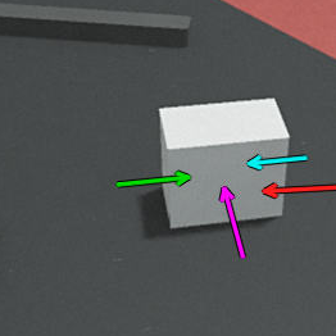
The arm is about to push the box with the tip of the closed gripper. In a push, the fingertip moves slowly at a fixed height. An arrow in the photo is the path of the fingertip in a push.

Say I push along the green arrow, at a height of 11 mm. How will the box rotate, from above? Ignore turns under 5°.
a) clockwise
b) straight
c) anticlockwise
a
